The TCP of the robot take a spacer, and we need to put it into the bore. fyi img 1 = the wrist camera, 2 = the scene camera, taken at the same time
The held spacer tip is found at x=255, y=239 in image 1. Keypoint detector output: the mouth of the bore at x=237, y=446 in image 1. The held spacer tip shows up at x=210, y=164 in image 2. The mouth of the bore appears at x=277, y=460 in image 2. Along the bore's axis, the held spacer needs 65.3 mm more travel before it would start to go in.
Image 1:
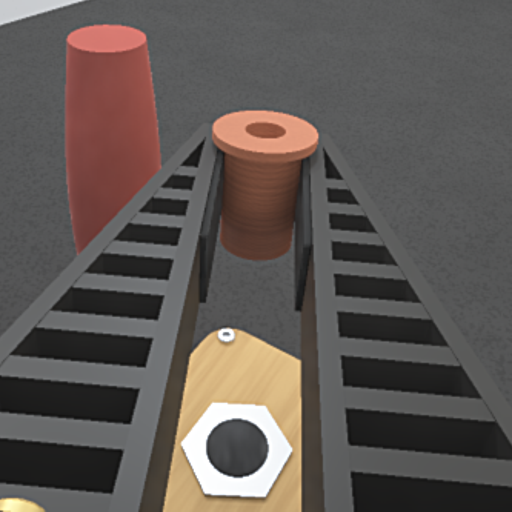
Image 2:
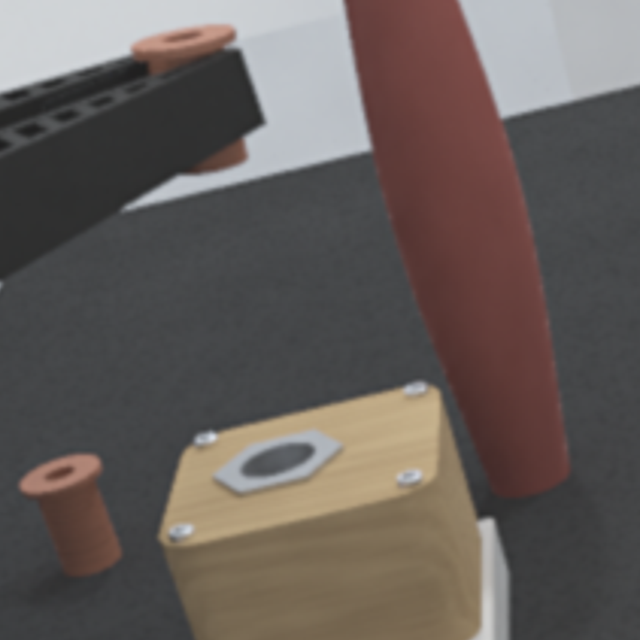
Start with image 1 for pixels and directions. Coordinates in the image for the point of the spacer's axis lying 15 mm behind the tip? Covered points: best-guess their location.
x=261, y=179
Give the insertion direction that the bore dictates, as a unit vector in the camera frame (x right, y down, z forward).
[-0.07, 0.86, 0.50]
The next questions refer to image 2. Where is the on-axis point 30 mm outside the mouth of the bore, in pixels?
x=236, y=333
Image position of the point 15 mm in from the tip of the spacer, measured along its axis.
x=194, y=92
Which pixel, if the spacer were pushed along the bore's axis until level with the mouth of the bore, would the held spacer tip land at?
x=302, y=449
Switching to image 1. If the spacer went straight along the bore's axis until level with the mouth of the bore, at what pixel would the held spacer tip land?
x=239, y=426
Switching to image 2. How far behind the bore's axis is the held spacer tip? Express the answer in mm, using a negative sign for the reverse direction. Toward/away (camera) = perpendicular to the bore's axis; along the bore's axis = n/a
1.5
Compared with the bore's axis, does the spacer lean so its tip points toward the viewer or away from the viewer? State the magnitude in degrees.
Toward, 1°
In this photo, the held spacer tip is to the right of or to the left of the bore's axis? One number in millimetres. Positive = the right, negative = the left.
5.8
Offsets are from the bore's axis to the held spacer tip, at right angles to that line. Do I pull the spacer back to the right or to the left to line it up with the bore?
left
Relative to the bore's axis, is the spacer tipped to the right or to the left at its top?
Right
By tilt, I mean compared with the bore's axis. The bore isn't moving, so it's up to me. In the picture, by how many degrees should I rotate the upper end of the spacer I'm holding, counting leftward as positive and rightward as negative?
5°
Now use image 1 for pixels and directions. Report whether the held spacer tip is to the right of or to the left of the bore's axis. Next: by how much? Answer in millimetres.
Right, 0.2 mm
